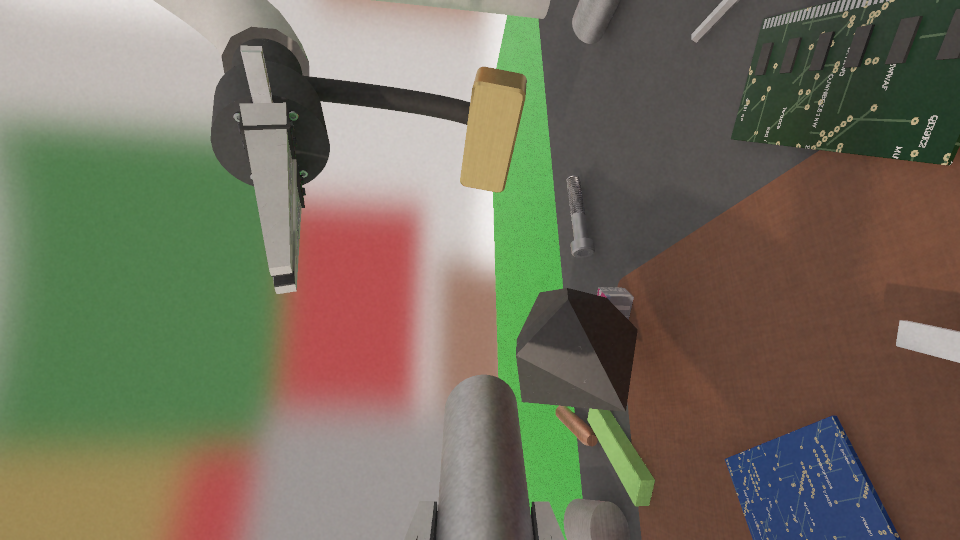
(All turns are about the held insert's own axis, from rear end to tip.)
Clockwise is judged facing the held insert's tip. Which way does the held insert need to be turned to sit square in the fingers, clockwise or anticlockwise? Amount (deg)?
Clockwise, 6.2 degrees
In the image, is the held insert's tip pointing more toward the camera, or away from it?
Away
